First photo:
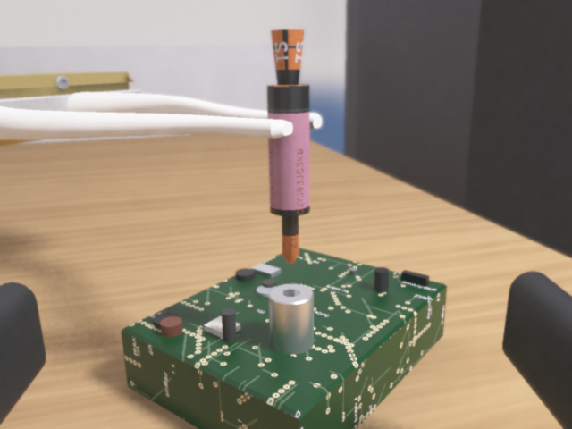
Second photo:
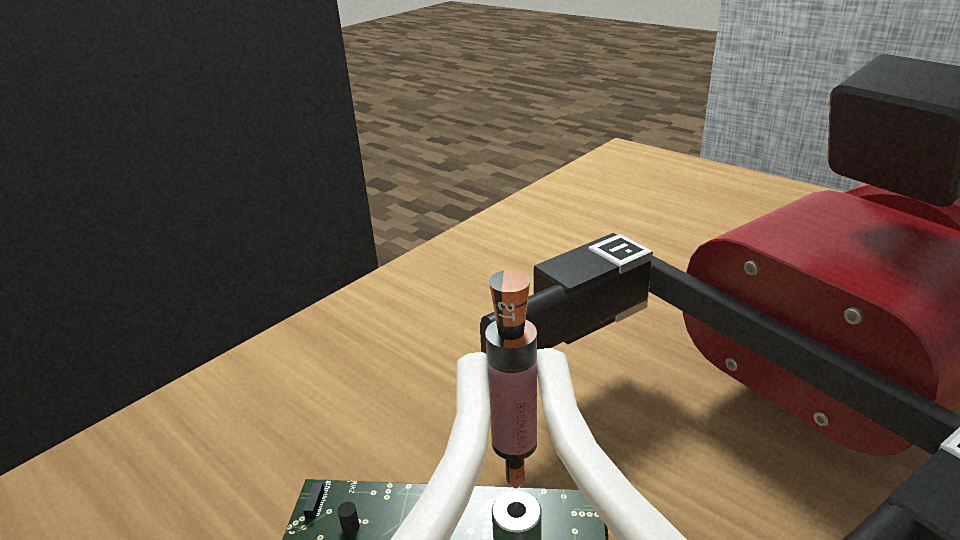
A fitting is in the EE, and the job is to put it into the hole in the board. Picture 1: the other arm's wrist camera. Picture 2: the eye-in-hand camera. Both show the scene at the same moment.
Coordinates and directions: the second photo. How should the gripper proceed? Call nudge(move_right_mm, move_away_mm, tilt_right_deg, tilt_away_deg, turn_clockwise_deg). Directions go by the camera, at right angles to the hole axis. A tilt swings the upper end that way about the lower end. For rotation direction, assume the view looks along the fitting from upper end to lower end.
nudge(0.0, 0.0, 0, 0, 0)
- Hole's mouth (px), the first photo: [291, 292]
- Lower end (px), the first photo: [290, 262]
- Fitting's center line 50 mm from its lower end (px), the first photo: [287, 76]
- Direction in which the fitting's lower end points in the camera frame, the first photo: [0.02, 0.96, 0.29]
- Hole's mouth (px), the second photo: [516, 509]
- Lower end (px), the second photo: [515, 485]
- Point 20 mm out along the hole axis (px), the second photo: [514, 455]
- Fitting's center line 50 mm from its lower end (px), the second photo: [510, 324]
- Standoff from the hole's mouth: 0.94 cm
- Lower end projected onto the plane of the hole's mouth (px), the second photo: [516, 509]
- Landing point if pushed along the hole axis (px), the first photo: [291, 292]
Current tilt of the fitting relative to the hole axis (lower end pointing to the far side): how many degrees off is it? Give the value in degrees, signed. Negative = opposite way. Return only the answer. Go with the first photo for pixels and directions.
0
